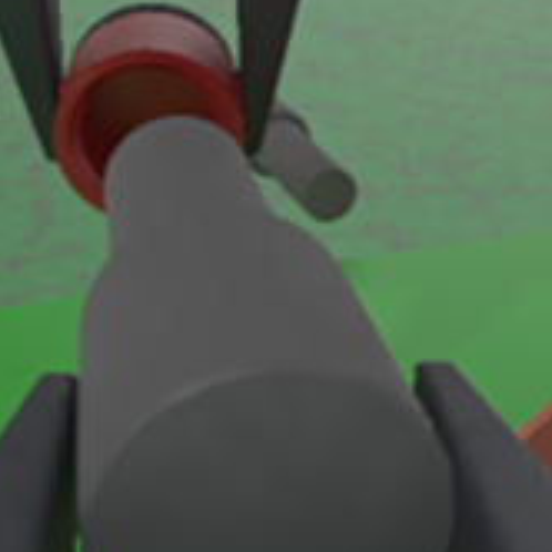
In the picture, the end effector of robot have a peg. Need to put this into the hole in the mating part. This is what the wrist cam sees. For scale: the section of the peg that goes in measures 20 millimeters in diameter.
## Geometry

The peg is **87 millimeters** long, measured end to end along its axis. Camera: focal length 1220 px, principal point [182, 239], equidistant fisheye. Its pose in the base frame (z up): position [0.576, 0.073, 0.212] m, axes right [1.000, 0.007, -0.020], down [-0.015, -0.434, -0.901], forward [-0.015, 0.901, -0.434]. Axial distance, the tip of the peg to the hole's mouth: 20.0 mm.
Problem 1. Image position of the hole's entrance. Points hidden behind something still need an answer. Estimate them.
[148, 139]
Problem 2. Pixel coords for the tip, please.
[178, 188]
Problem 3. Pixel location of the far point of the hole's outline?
[145, 201]
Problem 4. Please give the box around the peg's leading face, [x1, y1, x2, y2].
[104, 116, 250, 257]
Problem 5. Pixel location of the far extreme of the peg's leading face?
[175, 257]
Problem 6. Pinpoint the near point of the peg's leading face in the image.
[181, 116]
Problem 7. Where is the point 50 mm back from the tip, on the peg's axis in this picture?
[217, 335]
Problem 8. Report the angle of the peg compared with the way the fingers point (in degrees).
13 deg
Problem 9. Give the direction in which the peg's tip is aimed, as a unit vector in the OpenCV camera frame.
[-0.08, -0.33, 0.94]
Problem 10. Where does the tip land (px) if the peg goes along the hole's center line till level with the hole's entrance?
[179, 131]
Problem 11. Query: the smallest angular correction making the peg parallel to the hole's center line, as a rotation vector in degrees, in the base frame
[9, 0, -5]
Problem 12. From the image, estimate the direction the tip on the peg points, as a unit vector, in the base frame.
[-0.09, 0.99, -0.11]
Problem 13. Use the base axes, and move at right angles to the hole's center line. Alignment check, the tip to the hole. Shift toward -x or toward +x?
-x
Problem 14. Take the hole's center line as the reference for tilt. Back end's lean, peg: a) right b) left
a
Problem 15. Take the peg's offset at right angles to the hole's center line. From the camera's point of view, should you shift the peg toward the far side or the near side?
The far side
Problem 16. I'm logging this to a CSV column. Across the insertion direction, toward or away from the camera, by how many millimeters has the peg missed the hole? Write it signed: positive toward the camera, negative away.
1.6
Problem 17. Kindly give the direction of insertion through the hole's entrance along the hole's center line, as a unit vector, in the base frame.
[0.00, 1.00, 0.04]
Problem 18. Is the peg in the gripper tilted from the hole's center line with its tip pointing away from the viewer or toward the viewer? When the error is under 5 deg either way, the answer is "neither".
away
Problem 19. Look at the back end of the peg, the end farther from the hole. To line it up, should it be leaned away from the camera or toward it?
Away
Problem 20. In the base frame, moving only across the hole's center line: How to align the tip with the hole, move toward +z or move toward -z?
-z
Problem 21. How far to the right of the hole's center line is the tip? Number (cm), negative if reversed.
0.47
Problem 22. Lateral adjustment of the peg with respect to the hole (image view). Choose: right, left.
Left
